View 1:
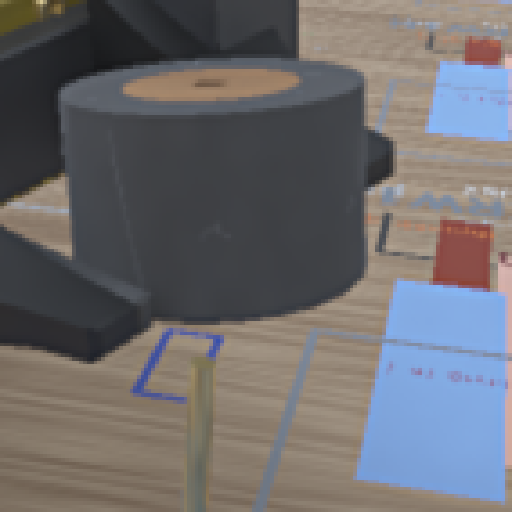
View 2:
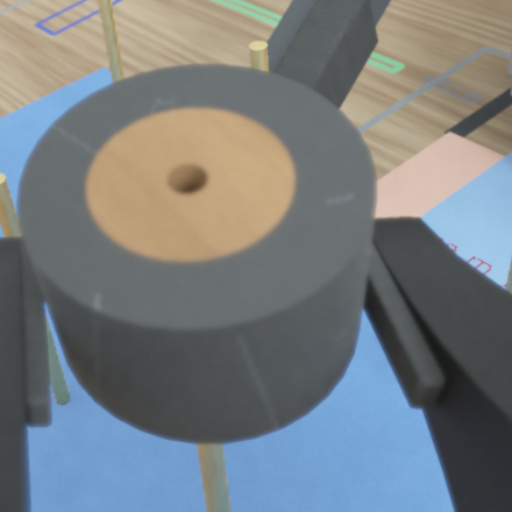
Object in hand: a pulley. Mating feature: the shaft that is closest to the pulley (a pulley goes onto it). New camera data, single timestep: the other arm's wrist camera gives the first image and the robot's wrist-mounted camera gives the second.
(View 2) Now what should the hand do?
Tilt the pulley's top 8.2 degrees away from the camera, pivoting on its lower end. Shift the pulley 1.1 mm left and 3.1 mm toward the camera. Then push it straight on.
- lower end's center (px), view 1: [220, 275]
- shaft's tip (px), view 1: [203, 362]
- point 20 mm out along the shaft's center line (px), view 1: [212, 202]
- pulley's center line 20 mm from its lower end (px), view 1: [211, 96]
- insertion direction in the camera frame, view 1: [-0.03, 0.90, 0.43]
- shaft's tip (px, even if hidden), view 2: [203, 401]
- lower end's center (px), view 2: [201, 308]
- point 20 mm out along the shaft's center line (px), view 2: [187, 282]
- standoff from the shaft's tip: 12.5 mm
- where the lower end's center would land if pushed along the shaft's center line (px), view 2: [210, 379]
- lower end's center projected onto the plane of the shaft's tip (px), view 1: [213, 375]
